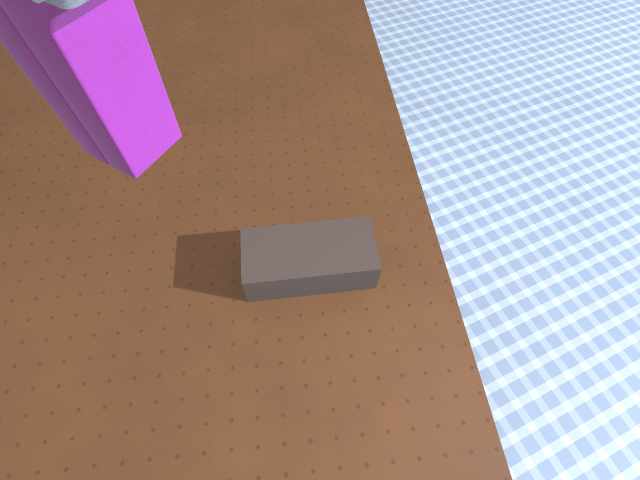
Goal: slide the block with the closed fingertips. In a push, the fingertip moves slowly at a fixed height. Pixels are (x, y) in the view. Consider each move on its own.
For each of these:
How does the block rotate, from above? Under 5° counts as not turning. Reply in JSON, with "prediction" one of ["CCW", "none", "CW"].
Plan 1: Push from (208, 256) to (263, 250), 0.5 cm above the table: {"prediction": "CW"}
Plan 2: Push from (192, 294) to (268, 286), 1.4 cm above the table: {"prediction": "CCW"}
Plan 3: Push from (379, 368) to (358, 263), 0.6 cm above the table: {"prediction": "CCW"}
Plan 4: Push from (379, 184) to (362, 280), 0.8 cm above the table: {"prediction": "CW"}
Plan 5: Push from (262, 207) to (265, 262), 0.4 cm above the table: {"prediction": "CCW"}
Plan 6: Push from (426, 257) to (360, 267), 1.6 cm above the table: {"prediction": "CW"}
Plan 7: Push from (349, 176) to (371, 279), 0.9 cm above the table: {"prediction": "CW"}
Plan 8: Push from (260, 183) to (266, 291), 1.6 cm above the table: {"prediction": "CCW"}
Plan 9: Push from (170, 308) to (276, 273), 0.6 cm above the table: {"prediction": "none"}
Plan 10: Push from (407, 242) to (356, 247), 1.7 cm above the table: {"prediction": "none"}
